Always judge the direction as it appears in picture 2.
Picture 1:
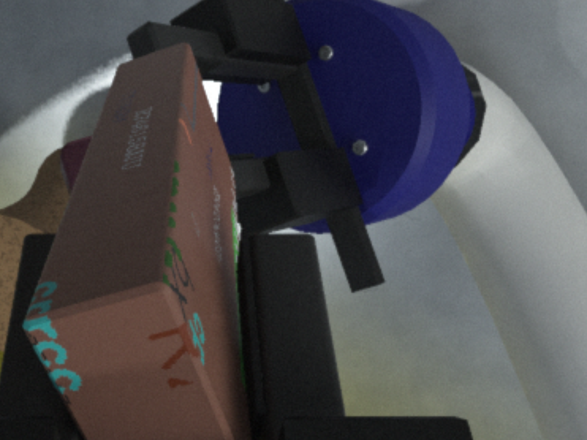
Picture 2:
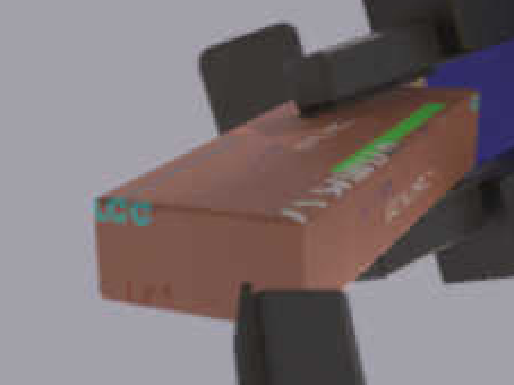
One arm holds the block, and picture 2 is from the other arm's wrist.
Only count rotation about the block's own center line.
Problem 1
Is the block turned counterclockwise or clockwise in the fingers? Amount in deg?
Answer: 20 degrees clockwise
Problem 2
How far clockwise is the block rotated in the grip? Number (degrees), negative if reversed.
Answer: 20
